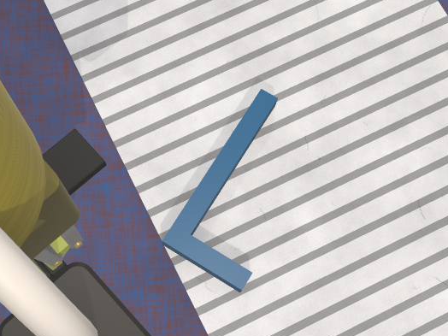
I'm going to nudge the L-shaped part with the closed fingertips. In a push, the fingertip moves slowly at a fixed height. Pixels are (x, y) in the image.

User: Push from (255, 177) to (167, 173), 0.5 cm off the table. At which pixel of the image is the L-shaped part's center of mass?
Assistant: (219, 195)

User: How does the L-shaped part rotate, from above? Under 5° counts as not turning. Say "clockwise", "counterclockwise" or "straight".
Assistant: counterclockwise
